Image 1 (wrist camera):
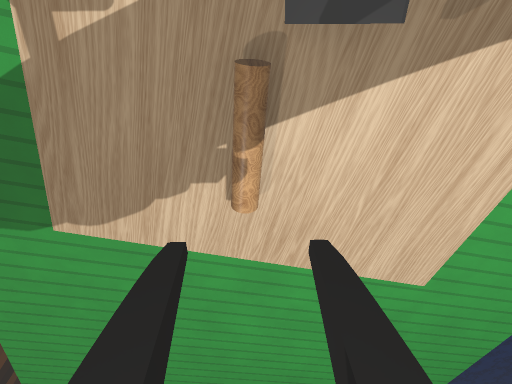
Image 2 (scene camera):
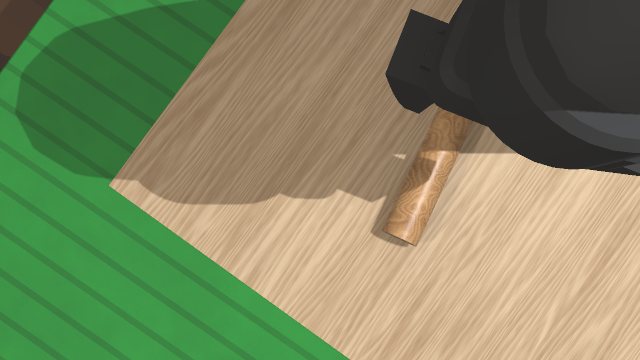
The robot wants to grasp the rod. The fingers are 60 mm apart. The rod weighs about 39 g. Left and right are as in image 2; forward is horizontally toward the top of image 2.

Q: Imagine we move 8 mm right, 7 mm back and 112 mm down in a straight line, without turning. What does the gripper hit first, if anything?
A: Nothing
